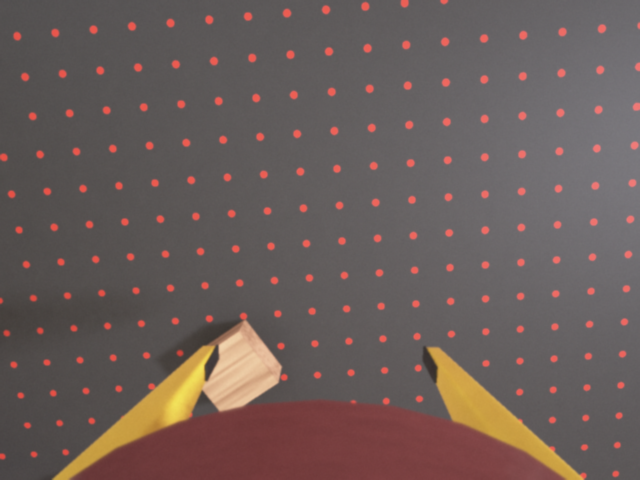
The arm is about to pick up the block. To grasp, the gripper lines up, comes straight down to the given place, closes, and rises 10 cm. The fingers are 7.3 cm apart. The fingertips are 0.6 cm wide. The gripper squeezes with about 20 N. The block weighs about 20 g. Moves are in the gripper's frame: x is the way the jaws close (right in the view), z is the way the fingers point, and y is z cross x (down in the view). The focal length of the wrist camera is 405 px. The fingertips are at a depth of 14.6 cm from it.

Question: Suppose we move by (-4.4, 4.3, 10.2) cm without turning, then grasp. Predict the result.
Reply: It slips out as the fingers close.
